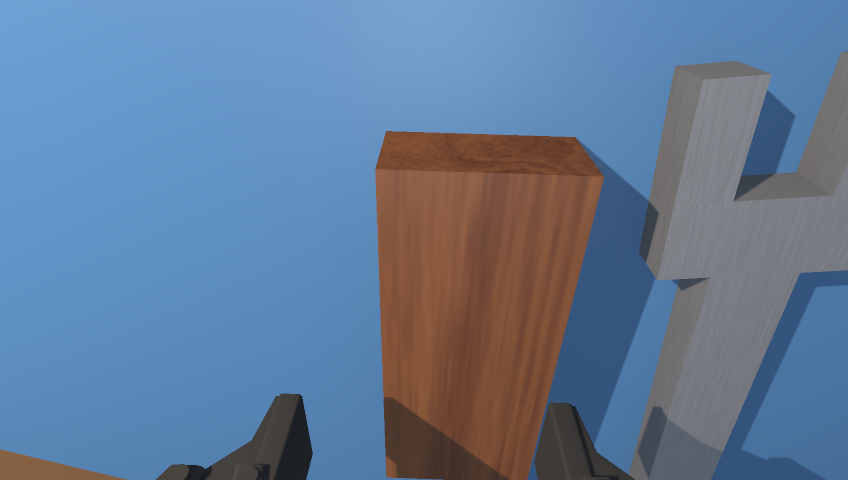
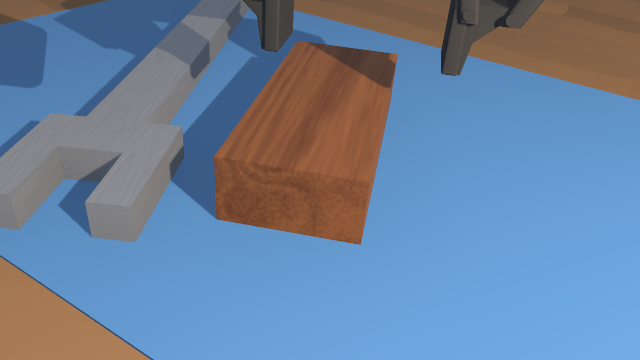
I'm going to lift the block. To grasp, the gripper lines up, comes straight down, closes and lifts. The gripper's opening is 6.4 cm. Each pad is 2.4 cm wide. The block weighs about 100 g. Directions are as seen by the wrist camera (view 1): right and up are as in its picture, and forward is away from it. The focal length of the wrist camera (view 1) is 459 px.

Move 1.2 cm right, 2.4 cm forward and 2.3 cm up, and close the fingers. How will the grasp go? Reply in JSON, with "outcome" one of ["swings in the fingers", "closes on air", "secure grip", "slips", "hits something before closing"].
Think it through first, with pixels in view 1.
Open fingertips: (363, 325) and (558, 331)
Their height above the table: 1.1 cm
Way in: clear.
The fingers overlap it by 1.5 cm from their tips.
Width at the pads: 5.1 cm
Once gripped, the pads press on it head-on.
Weight: about 100 g
Center of mass: (466, 332), 0.1 cm horizontally from the middle of where it's gripped
The pads can hold that.
Answer: {"outcome": "secure grip"}

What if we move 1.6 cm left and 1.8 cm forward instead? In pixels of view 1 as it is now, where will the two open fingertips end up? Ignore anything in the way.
(271, 402) and (475, 409)

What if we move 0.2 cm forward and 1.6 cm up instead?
(309, 365) and (539, 372)

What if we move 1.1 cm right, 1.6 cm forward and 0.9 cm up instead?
(355, 375) and (562, 382)
